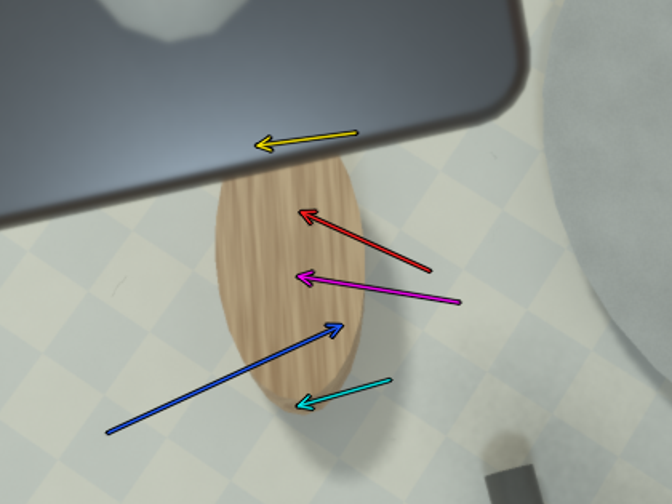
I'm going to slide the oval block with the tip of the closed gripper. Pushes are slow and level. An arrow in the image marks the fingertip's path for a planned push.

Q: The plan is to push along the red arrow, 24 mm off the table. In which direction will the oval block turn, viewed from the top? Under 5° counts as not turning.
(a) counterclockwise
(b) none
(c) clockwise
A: a
